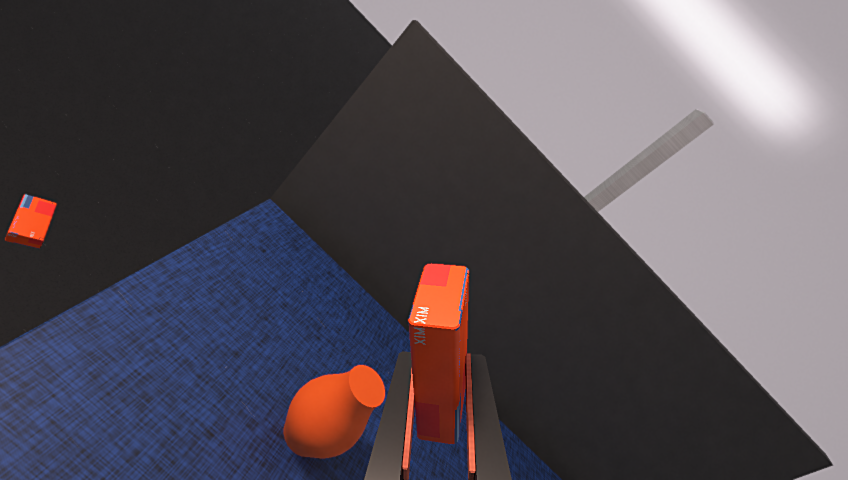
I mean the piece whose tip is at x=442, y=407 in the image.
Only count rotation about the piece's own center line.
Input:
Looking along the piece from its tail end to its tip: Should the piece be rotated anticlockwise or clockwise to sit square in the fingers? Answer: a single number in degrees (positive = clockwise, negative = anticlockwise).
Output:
-7

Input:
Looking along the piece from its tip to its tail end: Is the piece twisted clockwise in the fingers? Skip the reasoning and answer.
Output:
No

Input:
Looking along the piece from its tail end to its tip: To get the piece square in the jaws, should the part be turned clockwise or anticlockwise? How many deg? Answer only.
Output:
Anticlockwise, 7°

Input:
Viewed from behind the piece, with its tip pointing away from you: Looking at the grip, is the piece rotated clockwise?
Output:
Yes
